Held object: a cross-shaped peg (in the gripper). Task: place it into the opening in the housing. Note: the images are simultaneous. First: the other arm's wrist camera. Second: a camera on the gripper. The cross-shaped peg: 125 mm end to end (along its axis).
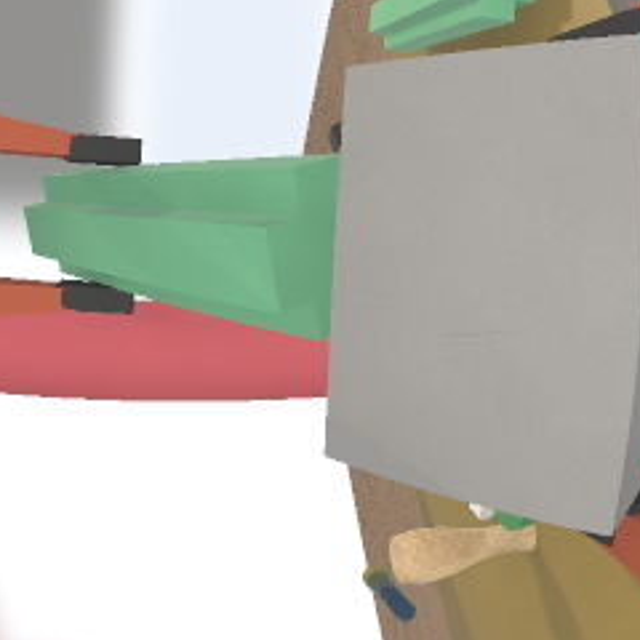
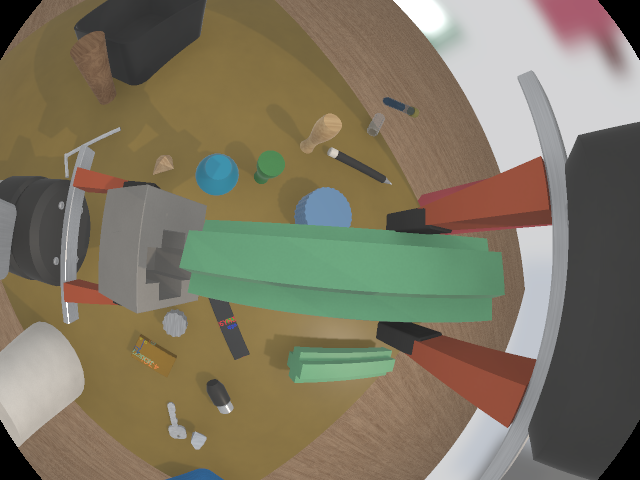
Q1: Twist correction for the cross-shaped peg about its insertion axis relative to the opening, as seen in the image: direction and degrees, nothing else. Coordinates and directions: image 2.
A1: counterclockwise 16°

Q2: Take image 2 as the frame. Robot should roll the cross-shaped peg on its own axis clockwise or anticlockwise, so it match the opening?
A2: anticlockwise

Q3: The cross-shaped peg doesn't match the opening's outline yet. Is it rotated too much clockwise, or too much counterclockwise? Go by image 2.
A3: It's rotated too much clockwise.

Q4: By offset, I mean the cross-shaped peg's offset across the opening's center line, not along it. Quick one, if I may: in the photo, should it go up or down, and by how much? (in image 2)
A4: Down, 5.8 mm

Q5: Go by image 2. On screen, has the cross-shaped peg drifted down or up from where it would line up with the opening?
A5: Up

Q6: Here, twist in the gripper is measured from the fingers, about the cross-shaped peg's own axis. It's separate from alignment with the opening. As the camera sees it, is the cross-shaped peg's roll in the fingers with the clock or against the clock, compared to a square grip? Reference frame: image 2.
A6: with the clock

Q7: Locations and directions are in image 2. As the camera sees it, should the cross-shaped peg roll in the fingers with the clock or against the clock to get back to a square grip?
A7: against the clock

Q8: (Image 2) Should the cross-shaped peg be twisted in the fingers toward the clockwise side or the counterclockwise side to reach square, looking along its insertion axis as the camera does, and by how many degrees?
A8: the counterclockwise side, 16 degrees

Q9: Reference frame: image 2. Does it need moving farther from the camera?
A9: No.

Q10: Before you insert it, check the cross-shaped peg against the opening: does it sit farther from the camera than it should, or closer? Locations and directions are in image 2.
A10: Farther
